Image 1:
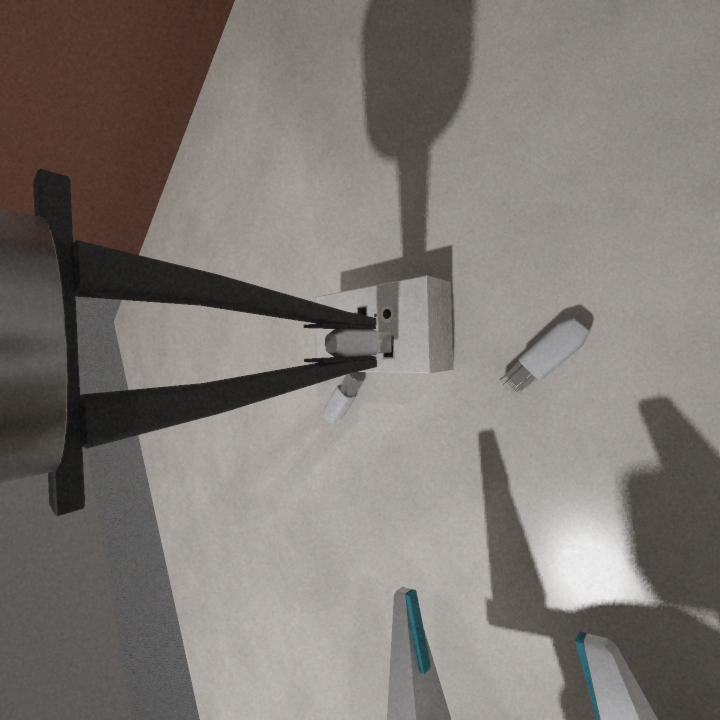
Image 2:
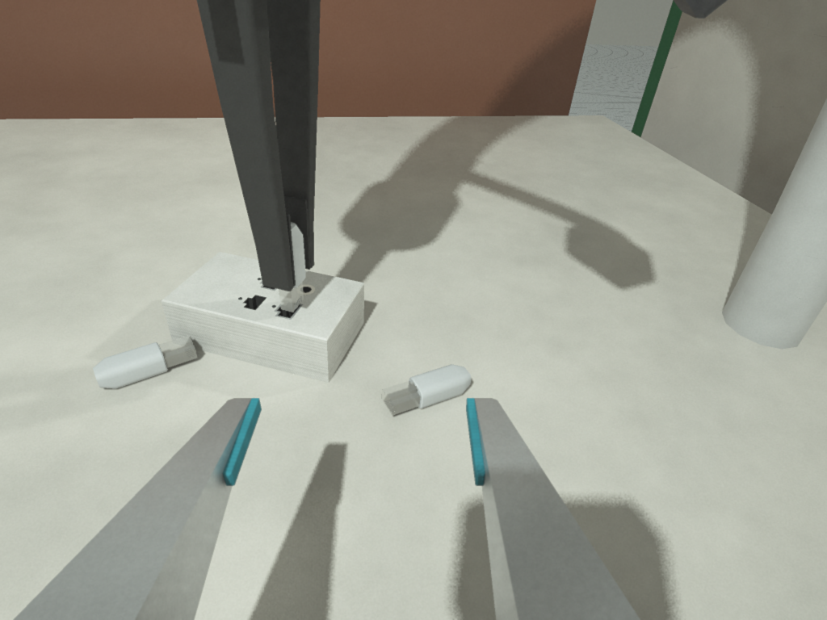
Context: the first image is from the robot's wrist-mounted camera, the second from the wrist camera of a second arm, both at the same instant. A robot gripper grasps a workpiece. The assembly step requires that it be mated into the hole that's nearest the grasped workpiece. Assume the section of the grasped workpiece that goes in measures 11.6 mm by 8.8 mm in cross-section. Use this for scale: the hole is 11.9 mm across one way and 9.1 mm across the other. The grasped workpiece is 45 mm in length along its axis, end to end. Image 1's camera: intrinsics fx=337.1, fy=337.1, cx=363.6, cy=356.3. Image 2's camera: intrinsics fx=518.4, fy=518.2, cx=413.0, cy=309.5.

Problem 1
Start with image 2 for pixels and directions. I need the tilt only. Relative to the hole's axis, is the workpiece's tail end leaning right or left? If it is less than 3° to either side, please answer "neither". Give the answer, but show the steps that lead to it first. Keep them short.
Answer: Tip at x=292, y=304
10 mm back along its center line: x=291, y=288
If it were straight, that would be at x=291, y=288
The difference has a component of 0.1 px left
At about 2.08 px/mm, that's 0.1 / 2.08 = 0.0 mm
Its tail end leans asin(0.0 / 10) = 0° that way
Final answer: neither
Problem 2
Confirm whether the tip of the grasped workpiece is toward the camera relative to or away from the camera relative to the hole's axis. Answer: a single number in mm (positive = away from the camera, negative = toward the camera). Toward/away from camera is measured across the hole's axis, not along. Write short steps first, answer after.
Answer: Image 2: tip at x=292, y=304, hole at x=289, y=310
Image 1: tip at x=386, y=342, hole at x=388, y=347
Let g be the gap along the axis, d the offset away from image 2's camera, and s the offset to the right in image 2
s ≈ 1.9 mm
In image 2 it looks 2.6 mm out along the axis: 0.8 g + 0.6 d = 2.6
In image 1 it looks -3.1 mm across the axis (down is positive): -0.87 d - 0.49 s = -3.1
Solving: g = 1.4 mm, d = 2.5 mm
Final answer: 2.5
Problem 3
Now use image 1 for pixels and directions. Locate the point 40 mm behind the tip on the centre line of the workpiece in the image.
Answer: x=337, y=343
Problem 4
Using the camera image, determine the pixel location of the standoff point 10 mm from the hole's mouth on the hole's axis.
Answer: x=377, y=347
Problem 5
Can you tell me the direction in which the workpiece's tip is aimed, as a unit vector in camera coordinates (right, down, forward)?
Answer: [0.65, -0.05, 0.76]
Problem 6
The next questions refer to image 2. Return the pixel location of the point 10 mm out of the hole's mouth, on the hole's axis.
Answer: x=287, y=294
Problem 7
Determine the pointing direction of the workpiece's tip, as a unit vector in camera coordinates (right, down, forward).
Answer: [-0.06, 0.79, 0.61]
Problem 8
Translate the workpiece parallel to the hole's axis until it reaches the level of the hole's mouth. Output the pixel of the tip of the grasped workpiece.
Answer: x=292, y=306
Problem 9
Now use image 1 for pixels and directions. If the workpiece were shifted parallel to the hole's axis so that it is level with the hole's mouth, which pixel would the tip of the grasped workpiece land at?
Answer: x=388, y=342
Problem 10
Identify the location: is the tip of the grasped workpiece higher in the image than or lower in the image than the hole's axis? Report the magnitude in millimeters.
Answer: Higher, 3.2 mm
